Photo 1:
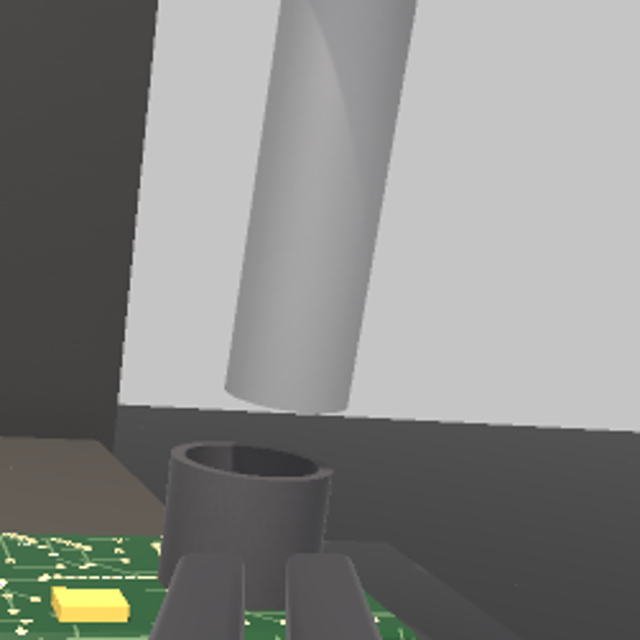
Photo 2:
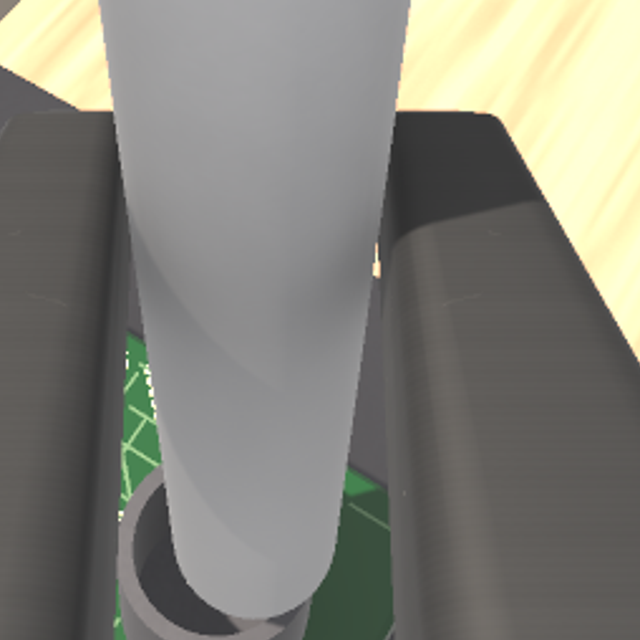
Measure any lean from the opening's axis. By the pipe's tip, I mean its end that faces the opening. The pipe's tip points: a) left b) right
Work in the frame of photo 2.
b

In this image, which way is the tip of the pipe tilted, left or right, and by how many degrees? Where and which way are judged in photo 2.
Right, 2 degrees

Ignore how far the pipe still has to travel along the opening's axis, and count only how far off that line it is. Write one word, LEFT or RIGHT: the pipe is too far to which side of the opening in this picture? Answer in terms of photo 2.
RIGHT

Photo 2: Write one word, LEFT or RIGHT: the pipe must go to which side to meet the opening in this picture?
LEFT

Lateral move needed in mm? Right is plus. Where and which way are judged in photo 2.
-4 mm

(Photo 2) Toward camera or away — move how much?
1 mm away from the camera.

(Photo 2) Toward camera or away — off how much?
1 mm toward the camera.

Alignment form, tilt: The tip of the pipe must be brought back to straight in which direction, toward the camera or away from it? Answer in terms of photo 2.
The tip must be brought back 4° toward the camera.

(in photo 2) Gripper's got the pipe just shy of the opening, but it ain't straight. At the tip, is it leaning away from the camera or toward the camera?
Away

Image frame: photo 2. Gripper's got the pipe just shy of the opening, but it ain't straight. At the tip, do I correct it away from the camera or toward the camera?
Toward
